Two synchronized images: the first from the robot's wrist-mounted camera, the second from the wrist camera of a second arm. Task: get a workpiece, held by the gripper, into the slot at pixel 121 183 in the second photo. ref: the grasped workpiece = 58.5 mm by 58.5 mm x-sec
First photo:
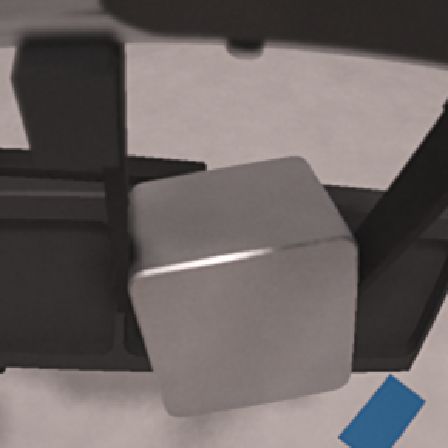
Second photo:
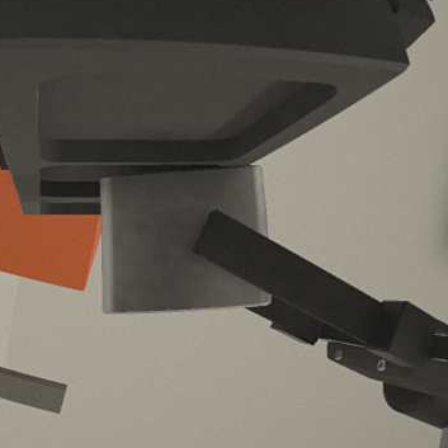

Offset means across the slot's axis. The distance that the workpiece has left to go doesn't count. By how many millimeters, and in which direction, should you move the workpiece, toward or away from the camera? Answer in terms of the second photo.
9 mm toward the camera
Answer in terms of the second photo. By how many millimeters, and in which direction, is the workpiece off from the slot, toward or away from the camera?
9 mm away from the camera
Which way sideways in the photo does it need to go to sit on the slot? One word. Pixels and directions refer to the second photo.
left
